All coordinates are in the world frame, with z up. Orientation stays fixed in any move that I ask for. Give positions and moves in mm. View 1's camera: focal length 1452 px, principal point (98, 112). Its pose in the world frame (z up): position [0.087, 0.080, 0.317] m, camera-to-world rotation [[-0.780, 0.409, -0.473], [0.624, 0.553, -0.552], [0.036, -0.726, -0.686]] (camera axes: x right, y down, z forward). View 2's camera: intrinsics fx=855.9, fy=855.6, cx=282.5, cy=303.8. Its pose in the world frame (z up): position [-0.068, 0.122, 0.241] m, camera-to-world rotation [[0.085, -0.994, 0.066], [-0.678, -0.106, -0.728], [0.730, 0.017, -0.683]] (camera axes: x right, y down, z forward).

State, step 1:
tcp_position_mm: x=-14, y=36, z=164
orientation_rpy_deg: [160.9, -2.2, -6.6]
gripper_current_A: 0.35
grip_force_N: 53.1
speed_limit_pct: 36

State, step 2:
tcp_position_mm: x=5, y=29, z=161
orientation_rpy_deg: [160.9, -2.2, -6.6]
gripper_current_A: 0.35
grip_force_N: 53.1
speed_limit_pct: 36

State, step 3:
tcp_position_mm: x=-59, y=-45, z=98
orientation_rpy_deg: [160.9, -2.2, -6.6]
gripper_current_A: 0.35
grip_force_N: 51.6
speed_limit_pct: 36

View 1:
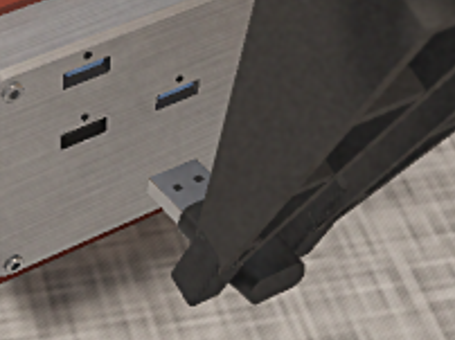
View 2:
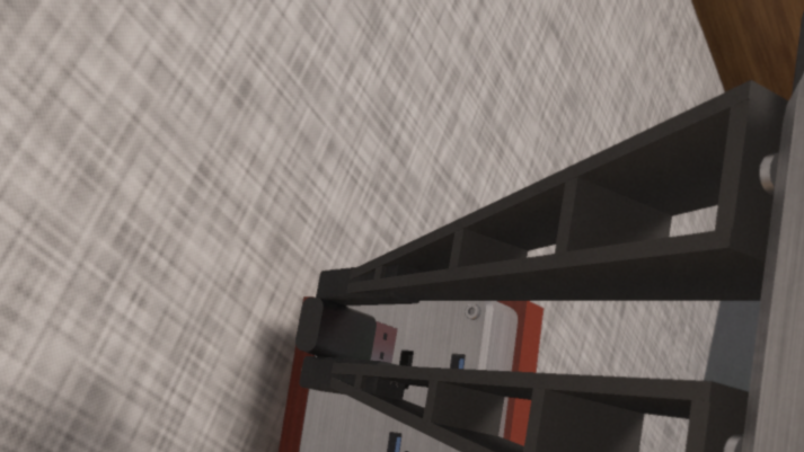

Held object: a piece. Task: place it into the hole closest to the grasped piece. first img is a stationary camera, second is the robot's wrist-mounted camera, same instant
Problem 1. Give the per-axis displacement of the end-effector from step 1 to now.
x=-45, y=-81, z=-66
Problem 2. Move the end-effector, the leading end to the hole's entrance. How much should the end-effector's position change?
x=-5, y=-35, z=1
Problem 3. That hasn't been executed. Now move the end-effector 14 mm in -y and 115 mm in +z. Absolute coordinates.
x=-59, y=-59, z=213
